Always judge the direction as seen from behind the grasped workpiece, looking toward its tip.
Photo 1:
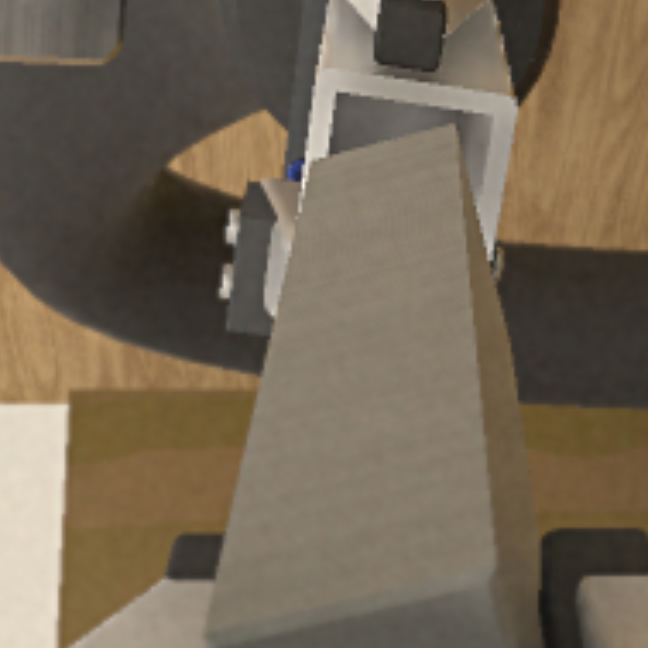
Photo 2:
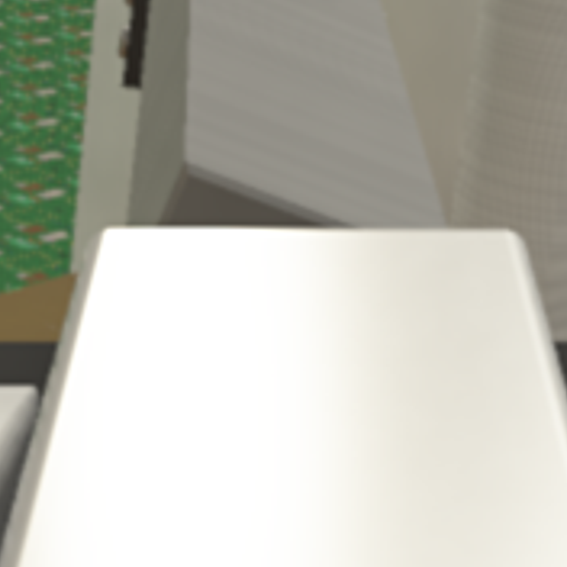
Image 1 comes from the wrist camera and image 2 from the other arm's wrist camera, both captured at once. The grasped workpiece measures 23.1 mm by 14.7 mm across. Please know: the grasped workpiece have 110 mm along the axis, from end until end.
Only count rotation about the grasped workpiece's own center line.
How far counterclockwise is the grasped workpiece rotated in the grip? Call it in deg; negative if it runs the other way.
14
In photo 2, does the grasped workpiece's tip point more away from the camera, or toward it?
Toward
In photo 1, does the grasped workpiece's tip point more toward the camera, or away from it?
Away
